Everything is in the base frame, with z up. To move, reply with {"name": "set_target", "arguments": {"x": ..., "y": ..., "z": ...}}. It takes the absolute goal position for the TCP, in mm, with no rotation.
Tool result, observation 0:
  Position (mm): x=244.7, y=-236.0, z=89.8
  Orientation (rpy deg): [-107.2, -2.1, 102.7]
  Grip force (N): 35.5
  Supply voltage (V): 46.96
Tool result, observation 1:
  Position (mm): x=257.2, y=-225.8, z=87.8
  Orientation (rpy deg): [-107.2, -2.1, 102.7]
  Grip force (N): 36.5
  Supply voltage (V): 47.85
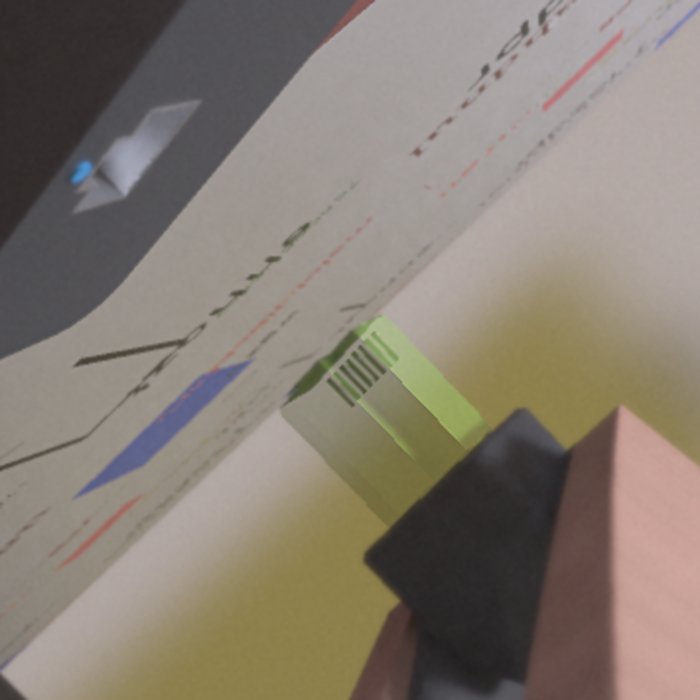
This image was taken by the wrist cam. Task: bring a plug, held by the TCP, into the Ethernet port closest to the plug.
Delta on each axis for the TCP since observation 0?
x=12.5, y=10.2, z=-2.0
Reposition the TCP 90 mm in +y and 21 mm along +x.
{"name": "set_target", "arguments": {"x": 278.2, "y": -135.8, "z": 87.8}}
